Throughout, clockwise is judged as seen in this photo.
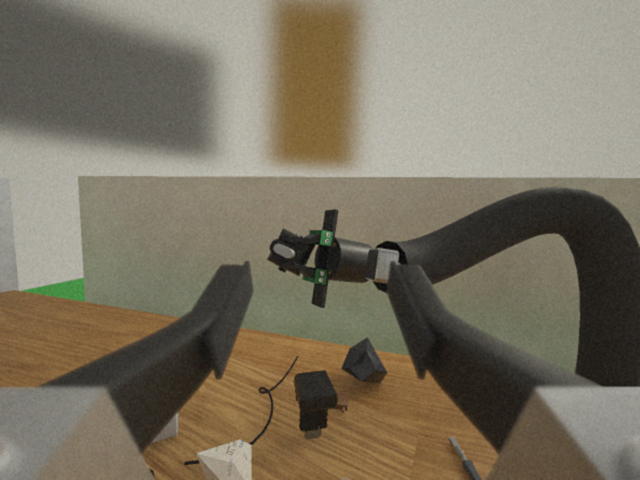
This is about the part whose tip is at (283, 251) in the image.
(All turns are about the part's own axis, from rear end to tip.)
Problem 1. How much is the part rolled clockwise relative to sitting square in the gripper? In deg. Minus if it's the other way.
+18.8
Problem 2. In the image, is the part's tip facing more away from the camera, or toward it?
toward
